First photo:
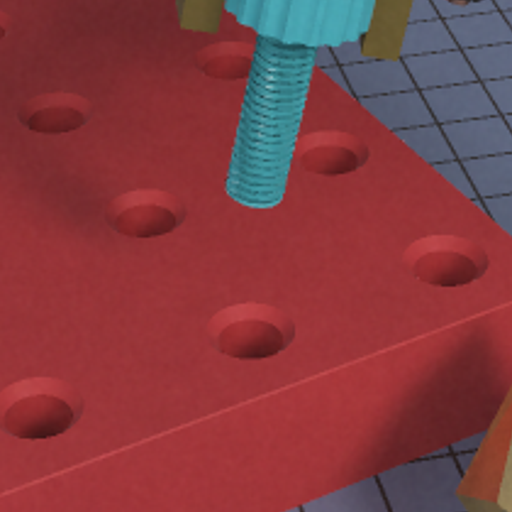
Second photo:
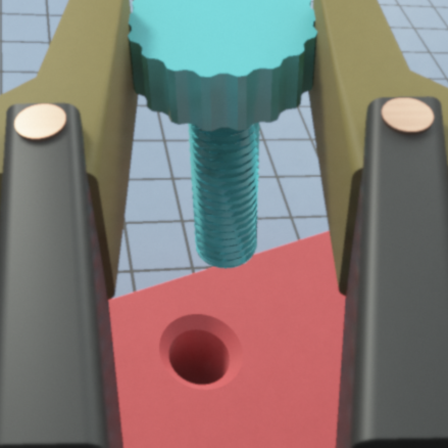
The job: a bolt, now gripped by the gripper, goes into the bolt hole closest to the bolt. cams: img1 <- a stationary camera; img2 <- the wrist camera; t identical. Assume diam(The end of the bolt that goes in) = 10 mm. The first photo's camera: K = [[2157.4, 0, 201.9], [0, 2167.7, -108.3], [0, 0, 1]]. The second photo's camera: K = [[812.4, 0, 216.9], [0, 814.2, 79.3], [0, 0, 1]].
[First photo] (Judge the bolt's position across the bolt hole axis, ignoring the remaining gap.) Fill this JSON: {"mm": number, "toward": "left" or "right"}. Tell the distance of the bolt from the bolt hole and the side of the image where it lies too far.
{"mm": 1.0, "toward": "right"}
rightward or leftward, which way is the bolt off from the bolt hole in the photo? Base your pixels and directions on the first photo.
rightward
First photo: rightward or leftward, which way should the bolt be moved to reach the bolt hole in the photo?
leftward
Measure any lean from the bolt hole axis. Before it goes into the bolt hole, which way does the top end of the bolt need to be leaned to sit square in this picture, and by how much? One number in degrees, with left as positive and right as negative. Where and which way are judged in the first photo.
12°
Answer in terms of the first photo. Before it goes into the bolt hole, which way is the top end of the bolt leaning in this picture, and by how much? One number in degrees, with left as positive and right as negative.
-12°
